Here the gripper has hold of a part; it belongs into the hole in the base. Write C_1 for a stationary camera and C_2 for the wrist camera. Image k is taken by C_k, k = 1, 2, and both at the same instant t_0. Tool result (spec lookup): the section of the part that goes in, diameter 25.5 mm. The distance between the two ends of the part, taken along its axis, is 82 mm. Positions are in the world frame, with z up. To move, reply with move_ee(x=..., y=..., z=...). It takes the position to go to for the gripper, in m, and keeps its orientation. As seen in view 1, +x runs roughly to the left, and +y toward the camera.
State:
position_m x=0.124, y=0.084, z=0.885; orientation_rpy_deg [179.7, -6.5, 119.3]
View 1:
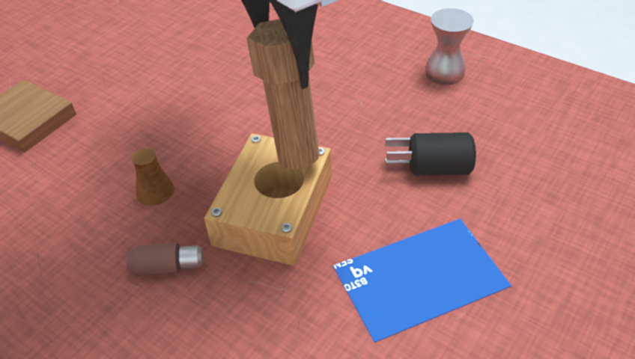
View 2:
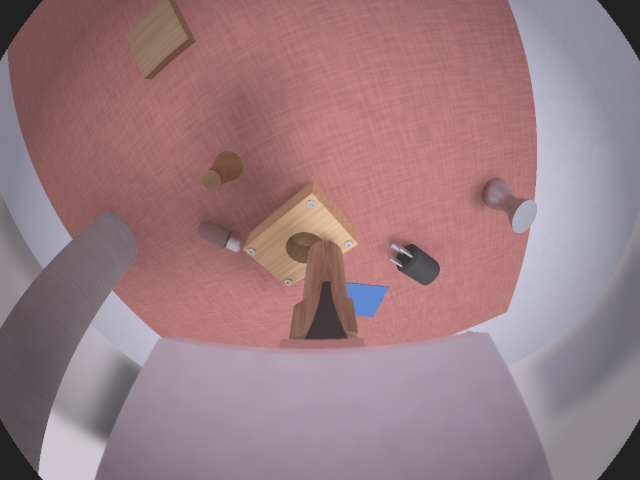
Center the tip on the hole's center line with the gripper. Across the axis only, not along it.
move_ee(x=0.137, y=0.092, z=0.885)
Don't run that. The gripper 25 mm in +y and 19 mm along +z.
move_ee(x=0.124, y=0.109, z=0.904)
